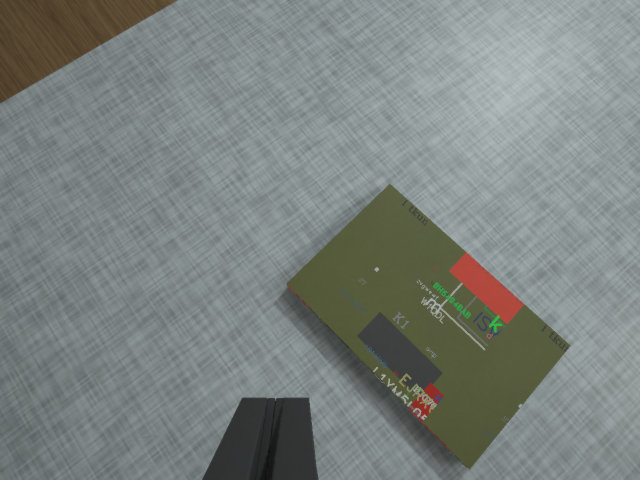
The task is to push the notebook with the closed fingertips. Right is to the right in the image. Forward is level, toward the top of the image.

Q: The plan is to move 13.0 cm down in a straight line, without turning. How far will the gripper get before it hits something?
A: All the way
